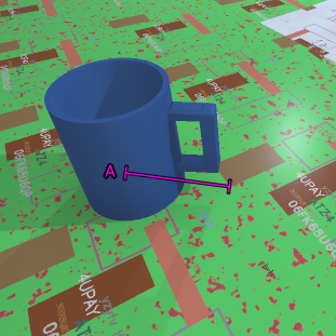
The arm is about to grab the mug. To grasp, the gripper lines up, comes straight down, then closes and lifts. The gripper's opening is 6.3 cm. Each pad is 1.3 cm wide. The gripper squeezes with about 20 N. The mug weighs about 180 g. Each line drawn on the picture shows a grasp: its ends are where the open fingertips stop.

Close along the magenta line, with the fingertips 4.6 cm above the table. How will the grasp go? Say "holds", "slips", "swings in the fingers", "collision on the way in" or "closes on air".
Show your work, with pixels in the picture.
Open fingertips: [125, 172] and [229, 186]
Way in: a finger hits the mug at [111, 117].
Answer: collision on the way in
